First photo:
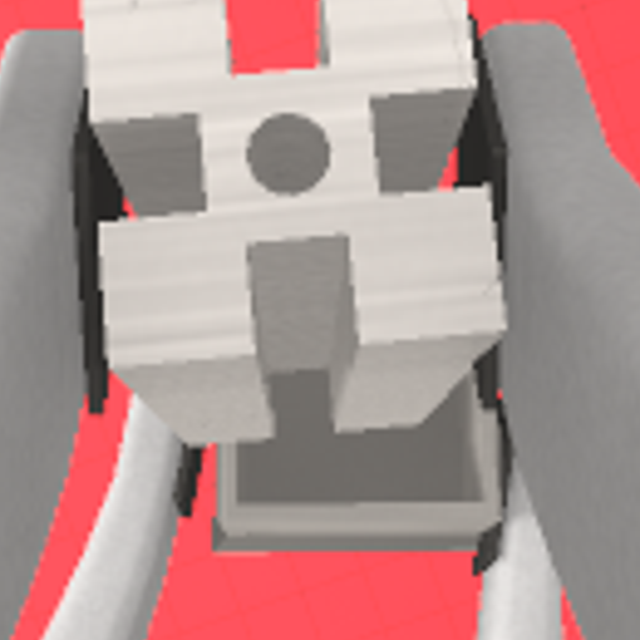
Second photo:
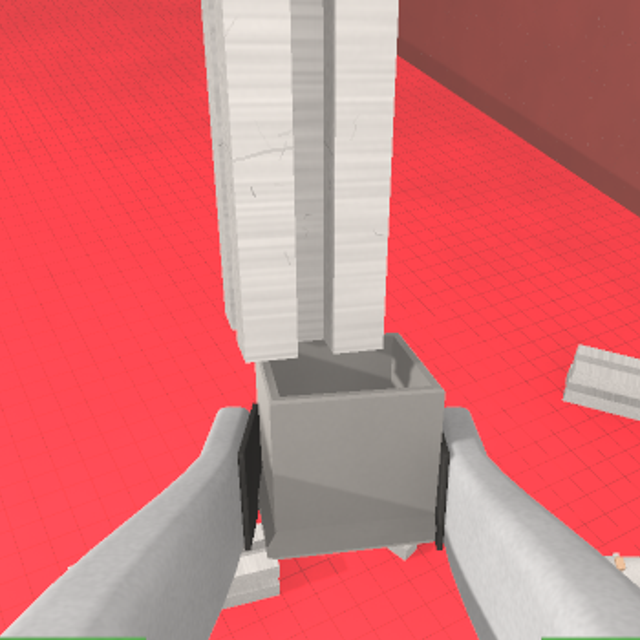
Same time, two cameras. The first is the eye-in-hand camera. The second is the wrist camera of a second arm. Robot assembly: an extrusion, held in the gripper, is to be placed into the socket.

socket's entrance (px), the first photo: (358, 379)
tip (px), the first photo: (293, 319)
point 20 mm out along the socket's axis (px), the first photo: (366, 345)
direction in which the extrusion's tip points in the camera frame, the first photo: [0.01, 0.23, 0.97]
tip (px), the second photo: (299, 330)
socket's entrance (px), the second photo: (342, 362)
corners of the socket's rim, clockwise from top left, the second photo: (264, 342), (393, 335), (431, 385), (279, 396)
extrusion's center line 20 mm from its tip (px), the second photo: (297, 193)
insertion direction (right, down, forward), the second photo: [-0.01, 0.87, 0.49]
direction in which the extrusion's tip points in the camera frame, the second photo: [-0.01, 0.85, 0.53]
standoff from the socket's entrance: 3.8 mm
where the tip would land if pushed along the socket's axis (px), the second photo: (300, 354)
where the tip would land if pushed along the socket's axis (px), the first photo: (293, 326)
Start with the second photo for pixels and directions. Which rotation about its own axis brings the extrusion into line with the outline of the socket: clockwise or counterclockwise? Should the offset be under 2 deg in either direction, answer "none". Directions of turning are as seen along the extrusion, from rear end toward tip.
clockwise
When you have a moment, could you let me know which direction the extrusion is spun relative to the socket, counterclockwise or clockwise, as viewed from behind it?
Counterclockwise
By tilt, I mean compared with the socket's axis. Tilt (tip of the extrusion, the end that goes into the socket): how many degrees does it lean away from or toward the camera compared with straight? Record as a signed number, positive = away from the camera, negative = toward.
2°
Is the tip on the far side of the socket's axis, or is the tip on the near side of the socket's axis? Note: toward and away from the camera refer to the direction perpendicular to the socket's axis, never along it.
far side
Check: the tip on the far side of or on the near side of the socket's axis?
far side
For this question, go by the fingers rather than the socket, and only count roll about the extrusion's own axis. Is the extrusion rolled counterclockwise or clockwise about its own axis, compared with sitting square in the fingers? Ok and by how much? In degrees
counterclockwise, 5 deg
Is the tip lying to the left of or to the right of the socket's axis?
left
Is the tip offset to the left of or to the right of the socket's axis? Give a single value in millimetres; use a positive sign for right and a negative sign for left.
-6.4
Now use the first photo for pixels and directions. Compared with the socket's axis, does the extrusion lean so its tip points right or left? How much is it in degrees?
0 deg
